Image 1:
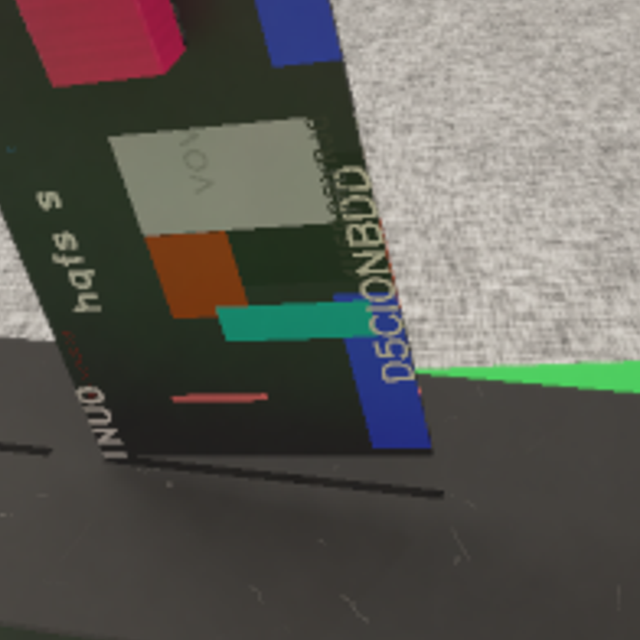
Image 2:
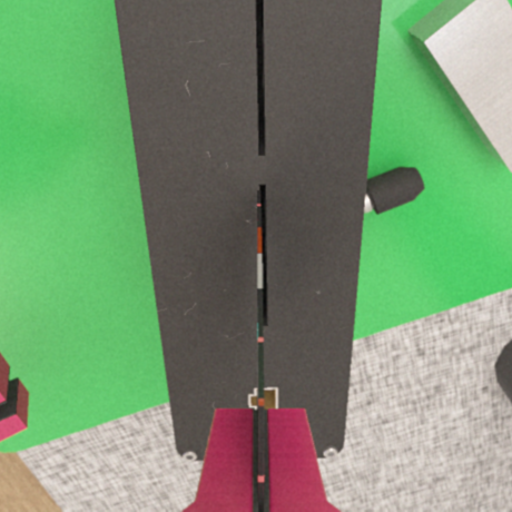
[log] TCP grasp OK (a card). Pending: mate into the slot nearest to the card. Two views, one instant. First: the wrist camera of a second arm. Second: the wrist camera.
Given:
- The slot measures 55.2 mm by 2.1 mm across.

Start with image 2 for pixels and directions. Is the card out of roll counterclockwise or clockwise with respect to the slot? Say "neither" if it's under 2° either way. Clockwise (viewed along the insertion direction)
neither
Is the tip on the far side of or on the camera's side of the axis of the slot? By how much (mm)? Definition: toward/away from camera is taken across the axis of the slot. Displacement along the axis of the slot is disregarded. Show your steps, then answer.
Image 2: tip at x=258, y=272, slot at x=263, y=260
Image 1: tip at x=262, y=455, slot at x=268, y=476
Let g be the gap along the axis, d the offset away from image 2's camera, and s the offset to the right in image 2
s ≈ -1.7 mm
In image 2 it looks 3.5 mm out along the axis: 0.6 g + 0.8 d + 0.01 s = 3.5
In image 1 it looks 3.2 mm out along the axis: 0.76 g - 0.23 d + 0.61 s = 3.2
Solving: g = 5.6 mm, d = 0.2 mm
So: 0.2 mm to the far side
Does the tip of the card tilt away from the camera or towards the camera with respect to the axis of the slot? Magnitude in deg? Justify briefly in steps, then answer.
Tip at x=258, y=272
50 mm back along its center line: x=259, y=383
If it were straight, that would be at x=261, y=409
The difference has a component of 23.7 px towards the camera
At about 3.04 px/mm, that's 23.7 / 3.04 = 7.8 mm
Its tail end leans asin(7.8 / 50) = 9° that way, so its tip points away from the camera
So: 9° away
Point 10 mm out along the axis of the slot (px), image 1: x=262, y=426
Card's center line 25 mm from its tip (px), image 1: x=217, y=320
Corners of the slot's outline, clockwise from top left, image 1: x=108, y=454, x=442, y=490, x=440, y=499, x=103, y=462
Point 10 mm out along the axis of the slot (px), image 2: x=264, y=280
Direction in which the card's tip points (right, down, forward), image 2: [0.00, -0.34, 0.94]
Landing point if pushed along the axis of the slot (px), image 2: x=258, y=260
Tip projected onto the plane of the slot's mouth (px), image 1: x=266, y=483
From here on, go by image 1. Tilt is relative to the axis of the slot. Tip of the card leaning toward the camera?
Yes
